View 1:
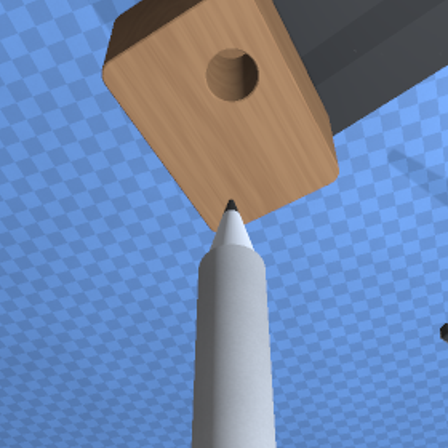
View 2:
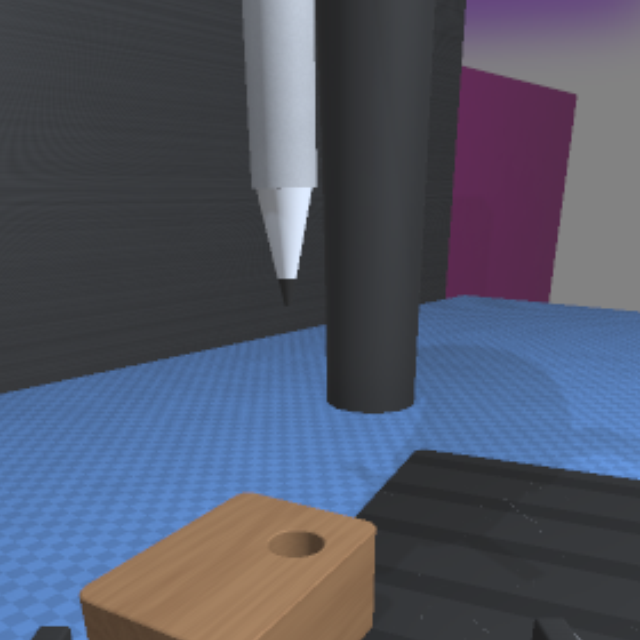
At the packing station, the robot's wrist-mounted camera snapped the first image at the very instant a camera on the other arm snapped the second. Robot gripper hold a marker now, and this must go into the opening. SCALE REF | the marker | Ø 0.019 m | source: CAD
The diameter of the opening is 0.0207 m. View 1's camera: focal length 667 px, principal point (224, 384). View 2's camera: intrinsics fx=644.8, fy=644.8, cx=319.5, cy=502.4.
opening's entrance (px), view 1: (231, 76)
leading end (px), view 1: (231, 201)
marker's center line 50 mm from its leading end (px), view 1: (232, 312)
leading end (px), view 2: (287, 306)
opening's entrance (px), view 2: (295, 542)
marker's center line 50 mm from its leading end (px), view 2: (281, 122)
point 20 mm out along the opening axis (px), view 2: (294, 493)
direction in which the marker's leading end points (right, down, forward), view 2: [0.01, 0.90, 0.43]
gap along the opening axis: 85 mm
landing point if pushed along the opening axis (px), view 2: (295, 541)
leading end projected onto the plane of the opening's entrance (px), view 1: (229, 76)
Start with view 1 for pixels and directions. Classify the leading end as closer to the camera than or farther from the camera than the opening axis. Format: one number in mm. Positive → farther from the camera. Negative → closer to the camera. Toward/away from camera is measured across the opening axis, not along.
0
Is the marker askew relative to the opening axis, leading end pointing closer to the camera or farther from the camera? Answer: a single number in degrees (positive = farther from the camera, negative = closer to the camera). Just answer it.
0
